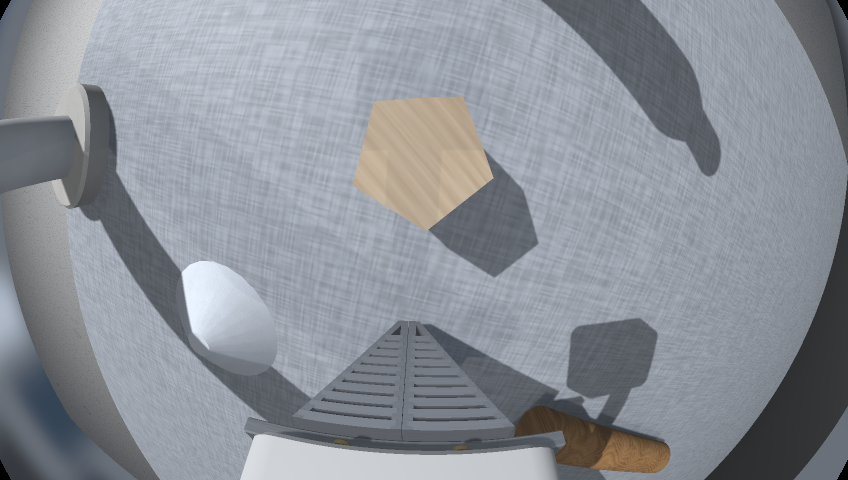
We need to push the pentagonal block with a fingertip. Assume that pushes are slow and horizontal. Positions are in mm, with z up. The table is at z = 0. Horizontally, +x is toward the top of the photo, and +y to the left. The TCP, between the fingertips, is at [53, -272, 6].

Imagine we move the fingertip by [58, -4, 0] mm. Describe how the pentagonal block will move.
It slides along with almost no turn.

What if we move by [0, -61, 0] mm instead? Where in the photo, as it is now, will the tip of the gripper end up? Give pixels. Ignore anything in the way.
[540, 319]

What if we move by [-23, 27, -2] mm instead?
[356, 359]

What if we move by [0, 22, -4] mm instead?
[362, 319]

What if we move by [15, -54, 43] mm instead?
[571, 345]
